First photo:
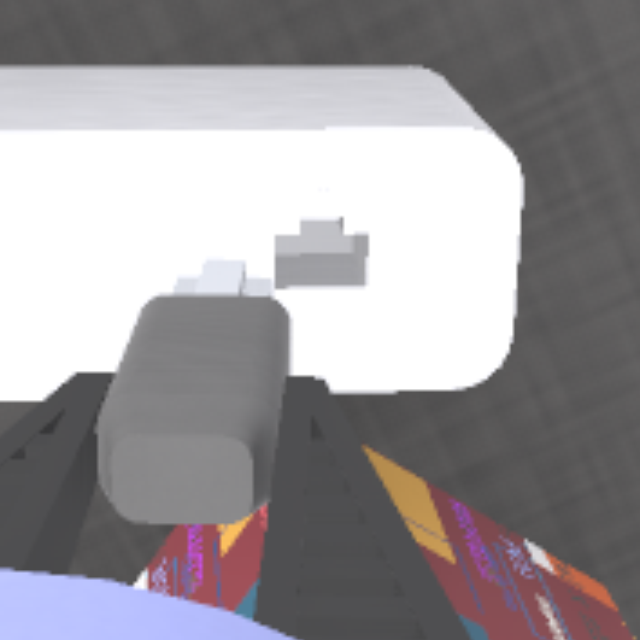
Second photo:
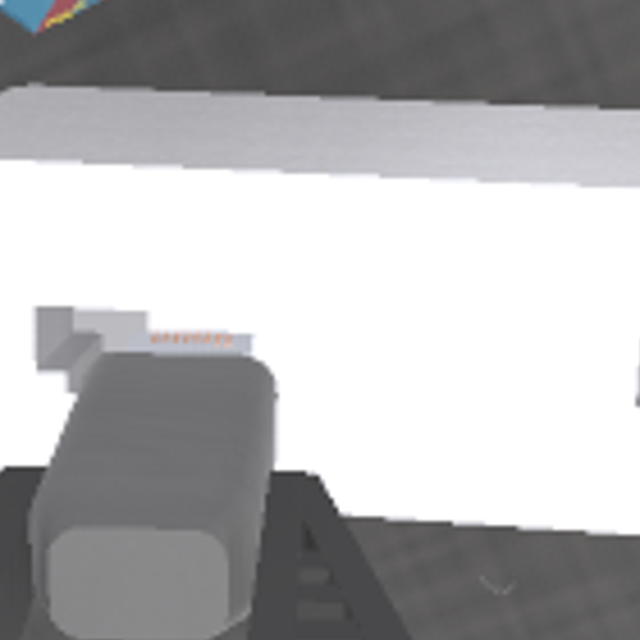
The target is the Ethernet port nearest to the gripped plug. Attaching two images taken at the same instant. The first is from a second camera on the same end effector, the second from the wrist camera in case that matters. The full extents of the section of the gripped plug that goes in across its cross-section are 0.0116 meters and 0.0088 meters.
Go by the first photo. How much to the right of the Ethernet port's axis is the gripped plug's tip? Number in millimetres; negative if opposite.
-13
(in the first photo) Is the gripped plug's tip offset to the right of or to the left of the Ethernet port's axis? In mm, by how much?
13 mm left
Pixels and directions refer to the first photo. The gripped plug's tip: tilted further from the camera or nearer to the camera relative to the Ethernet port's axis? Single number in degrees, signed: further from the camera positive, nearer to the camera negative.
2
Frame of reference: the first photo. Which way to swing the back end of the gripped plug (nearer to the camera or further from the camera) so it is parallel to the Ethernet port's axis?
Further
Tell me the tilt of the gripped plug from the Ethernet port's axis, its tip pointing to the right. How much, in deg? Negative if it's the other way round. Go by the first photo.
7
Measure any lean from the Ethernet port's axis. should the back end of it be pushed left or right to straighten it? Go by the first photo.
right
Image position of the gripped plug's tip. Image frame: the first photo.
[225, 301]
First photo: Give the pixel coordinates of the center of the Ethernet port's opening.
[321, 261]
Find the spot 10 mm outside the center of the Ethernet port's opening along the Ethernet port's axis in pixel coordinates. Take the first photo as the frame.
[329, 285]
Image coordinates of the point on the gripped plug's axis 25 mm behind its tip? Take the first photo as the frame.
[207, 374]
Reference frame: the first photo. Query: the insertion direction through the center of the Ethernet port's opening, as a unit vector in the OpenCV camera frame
[-0.11, -0.38, 0.92]
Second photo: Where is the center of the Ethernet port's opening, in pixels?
[91, 341]
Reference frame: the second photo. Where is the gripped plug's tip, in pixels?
[193, 363]
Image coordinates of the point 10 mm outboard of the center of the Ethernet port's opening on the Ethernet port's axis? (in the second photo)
[66, 371]
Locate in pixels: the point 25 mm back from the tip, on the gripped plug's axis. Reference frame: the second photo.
[171, 454]
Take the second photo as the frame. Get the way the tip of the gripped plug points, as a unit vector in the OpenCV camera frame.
[0.02, -0.38, 0.93]
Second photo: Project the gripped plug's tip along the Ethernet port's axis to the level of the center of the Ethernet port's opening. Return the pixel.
[214, 333]
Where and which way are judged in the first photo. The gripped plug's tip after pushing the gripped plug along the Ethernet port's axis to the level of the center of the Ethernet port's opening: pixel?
[221, 275]
